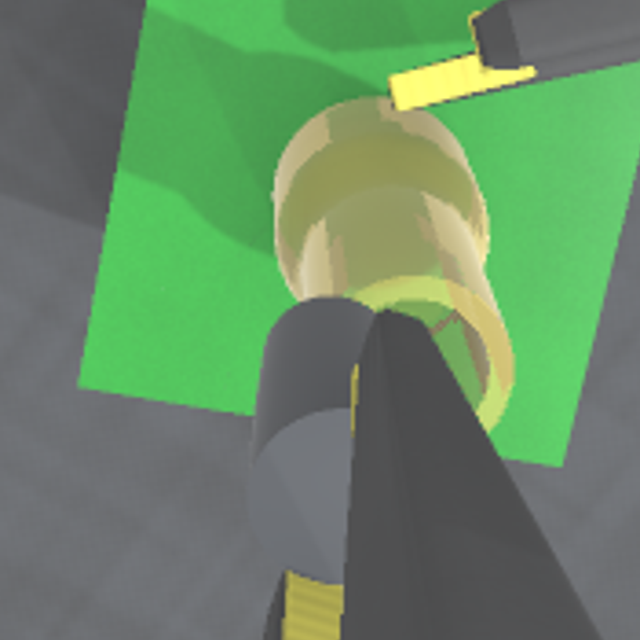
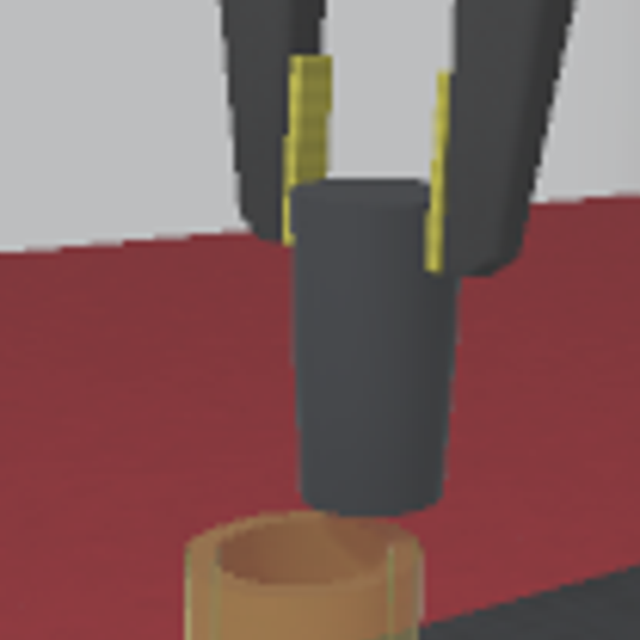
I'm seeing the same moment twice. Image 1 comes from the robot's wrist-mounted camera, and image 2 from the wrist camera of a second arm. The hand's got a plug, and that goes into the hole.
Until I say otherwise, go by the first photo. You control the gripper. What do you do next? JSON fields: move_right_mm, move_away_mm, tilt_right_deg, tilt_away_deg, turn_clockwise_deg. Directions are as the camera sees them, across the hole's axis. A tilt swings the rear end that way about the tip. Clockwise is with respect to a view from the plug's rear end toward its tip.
{"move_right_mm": 8.0, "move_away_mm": 4.2, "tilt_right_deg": 0, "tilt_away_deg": 0, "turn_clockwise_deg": 0}
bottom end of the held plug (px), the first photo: (329, 358)
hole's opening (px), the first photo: (412, 372)
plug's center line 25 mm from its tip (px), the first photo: (341, 477)
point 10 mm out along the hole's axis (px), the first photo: (422, 415)
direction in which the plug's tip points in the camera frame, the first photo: [-0.05, -0.23, 0.97]
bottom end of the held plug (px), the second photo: (372, 493)
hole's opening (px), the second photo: (304, 551)
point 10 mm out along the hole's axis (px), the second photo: (305, 443)
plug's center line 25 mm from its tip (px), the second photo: (377, 230)
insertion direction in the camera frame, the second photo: [-0.04, 0.99, 0.16]
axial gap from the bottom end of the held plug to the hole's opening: 3 mm
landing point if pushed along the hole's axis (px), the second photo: (371, 523)
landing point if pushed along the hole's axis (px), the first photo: (328, 347)
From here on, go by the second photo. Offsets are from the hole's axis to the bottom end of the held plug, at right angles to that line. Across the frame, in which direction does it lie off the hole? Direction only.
right
